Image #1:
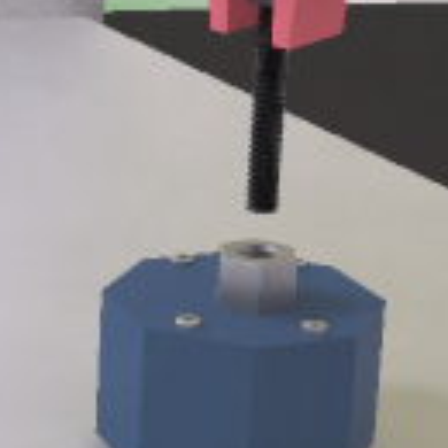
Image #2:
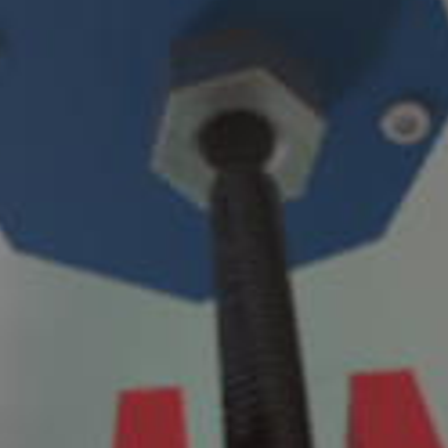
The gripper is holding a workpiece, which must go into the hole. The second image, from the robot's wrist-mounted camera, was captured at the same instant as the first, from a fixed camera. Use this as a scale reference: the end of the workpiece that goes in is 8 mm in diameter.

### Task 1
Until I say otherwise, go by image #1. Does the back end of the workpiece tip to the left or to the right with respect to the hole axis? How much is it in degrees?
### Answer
0 degrees
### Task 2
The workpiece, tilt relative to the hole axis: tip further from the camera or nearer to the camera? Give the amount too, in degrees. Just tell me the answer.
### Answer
0 degrees
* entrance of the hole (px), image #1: [257, 251]
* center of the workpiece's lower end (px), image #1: [261, 209]
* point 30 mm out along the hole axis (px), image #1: [265, 128]
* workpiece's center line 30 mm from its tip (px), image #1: [269, 85]
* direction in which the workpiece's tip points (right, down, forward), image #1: [-0.05, 0.97, 0.23]
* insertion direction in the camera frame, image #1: [-0.05, 0.97, 0.23]
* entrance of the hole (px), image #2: [238, 147]
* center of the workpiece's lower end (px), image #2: [243, 192]
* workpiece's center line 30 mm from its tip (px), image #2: [261, 374]
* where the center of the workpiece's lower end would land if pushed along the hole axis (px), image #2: [238, 144]
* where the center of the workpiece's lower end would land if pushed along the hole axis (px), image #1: [258, 250]
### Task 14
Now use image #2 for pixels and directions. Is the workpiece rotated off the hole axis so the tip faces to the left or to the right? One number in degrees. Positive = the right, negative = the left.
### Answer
0
